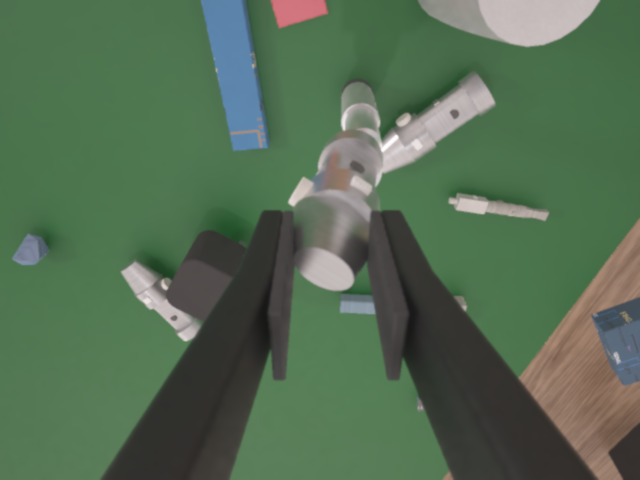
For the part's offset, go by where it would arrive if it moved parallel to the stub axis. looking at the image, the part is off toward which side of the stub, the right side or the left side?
the left side

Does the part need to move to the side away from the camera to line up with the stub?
Yes

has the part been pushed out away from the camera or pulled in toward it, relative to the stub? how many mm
pulled in toward the camera, 1 mm

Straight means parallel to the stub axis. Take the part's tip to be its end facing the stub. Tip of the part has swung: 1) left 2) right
2

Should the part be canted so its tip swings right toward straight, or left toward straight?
Left
